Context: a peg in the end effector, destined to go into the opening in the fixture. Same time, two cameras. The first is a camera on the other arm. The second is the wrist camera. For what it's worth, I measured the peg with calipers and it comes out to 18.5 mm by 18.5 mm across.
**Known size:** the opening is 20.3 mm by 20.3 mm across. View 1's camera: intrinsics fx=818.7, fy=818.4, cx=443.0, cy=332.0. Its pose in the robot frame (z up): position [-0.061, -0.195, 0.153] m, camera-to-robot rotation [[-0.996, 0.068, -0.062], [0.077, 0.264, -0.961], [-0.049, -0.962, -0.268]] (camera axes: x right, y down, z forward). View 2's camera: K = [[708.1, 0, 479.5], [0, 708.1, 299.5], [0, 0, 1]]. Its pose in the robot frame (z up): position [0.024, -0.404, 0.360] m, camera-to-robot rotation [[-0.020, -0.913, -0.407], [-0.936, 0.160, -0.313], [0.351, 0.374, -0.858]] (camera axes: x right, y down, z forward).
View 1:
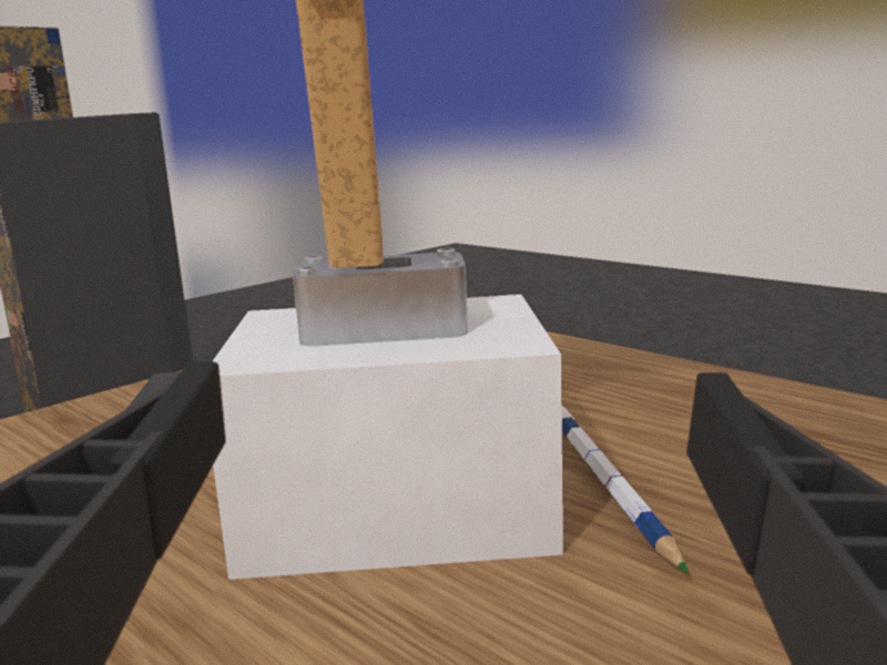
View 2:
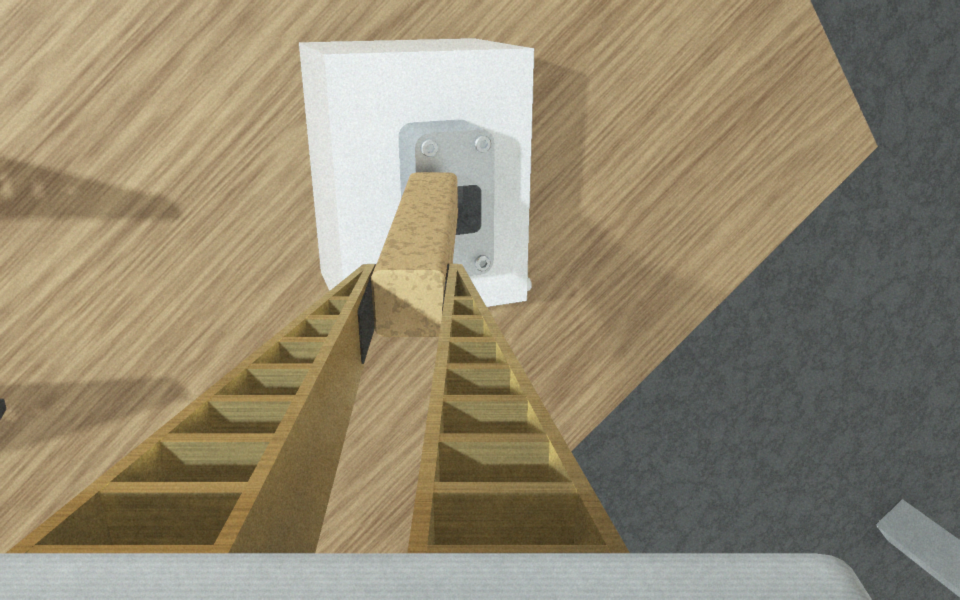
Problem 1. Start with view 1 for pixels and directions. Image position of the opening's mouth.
(383, 263)
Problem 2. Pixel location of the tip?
(356, 254)
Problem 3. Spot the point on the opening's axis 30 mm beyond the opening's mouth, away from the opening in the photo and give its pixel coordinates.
(377, 180)
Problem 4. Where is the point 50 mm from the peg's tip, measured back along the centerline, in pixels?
(342, 116)
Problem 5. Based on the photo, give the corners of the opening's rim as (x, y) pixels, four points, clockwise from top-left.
(357, 259), (410, 256), (411, 266), (354, 270)
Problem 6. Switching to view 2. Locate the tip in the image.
(433, 195)
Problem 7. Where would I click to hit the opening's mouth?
(458, 210)
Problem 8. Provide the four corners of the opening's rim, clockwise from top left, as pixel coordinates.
(433, 188), (481, 184), (481, 232), (434, 237)
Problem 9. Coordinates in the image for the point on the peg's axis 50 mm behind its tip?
(424, 237)
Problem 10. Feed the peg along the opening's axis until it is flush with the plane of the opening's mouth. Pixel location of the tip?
(429, 192)
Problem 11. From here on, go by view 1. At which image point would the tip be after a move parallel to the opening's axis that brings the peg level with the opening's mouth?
(357, 270)
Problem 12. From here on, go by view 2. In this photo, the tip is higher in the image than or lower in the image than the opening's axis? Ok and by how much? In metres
Higher, 0.0089 m
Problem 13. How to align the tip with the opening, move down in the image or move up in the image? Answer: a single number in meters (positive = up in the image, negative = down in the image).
-0.0089
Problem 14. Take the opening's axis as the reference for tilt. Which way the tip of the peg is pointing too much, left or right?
It points too much to the right.
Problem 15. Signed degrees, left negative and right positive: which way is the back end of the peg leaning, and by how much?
-21°
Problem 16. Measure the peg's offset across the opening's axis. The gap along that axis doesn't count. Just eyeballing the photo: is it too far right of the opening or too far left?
It's too far left.
